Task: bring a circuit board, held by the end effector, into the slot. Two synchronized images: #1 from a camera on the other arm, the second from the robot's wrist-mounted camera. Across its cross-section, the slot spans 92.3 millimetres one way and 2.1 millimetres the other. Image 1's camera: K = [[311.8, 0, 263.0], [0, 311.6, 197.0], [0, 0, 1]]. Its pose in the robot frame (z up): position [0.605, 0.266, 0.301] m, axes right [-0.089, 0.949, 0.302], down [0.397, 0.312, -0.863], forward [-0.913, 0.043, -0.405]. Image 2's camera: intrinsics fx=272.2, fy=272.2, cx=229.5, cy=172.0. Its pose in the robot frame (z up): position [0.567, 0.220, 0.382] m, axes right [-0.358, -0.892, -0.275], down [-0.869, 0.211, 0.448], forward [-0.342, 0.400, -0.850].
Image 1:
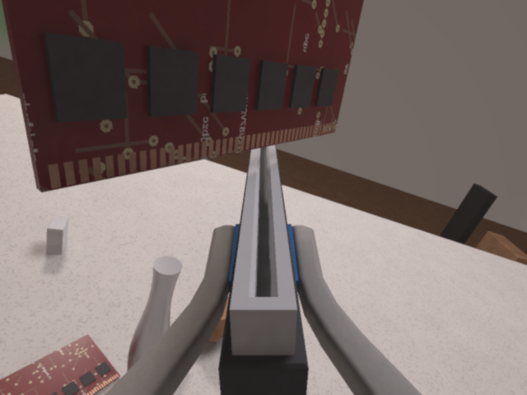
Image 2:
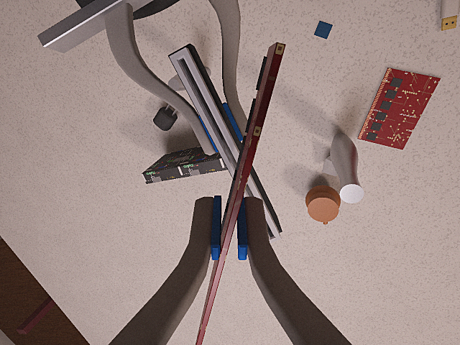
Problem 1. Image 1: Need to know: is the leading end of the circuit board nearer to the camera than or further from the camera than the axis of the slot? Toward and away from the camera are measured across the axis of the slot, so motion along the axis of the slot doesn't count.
further

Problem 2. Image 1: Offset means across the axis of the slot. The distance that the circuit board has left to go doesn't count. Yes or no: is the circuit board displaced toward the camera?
No

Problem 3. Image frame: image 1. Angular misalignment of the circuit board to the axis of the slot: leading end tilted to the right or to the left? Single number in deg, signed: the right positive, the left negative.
-7

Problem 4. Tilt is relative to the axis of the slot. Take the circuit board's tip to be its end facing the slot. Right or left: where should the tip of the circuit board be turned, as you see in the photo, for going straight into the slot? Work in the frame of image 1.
right

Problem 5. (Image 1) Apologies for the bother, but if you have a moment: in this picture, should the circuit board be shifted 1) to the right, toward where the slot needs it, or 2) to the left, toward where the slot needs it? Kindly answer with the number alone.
1

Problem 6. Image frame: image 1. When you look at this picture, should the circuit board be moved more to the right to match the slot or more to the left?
right
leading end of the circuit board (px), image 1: x=249, y=149
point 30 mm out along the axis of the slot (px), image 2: x=233, y=186
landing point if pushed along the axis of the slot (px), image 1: x=250, y=166
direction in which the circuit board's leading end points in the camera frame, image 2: [0.11, -0.40, 0.91]
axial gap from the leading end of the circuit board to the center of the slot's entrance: 5 mm
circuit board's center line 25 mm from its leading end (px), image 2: x=236, y=188
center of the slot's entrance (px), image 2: x=232, y=159

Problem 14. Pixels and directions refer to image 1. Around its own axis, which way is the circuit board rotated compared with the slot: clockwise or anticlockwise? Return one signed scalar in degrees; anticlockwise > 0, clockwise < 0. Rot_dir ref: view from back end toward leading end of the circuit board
-39
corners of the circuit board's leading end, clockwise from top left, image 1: x=54, y=186, x=328, y=132, x=332, y=133, x=59, y=189
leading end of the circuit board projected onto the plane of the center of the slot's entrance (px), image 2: x=240, y=158
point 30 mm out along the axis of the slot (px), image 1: x=263, y=35
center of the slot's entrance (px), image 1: x=263, y=168
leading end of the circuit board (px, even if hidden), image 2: x=241, y=162
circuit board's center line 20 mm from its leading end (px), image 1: x=259, y=63

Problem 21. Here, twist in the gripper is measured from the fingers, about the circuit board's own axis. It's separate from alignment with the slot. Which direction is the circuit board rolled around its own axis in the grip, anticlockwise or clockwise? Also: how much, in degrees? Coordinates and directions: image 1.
13° clockwise
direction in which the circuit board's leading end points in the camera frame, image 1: [-0.12, 0.91, 0.40]
